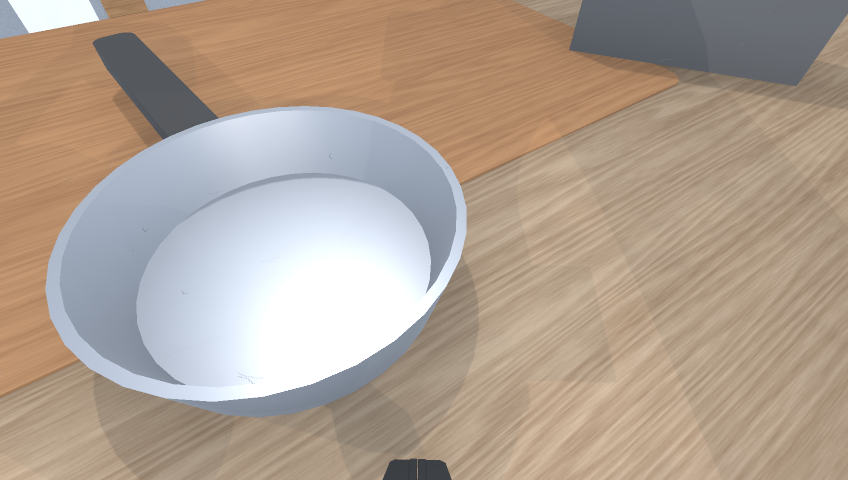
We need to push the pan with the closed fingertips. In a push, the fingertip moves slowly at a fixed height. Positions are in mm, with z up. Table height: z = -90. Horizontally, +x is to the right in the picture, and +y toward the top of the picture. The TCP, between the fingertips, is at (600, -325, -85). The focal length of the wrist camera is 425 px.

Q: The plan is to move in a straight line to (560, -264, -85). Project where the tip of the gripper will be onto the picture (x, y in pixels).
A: (310, 286)

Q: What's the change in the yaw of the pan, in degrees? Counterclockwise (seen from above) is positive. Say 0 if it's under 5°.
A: 0
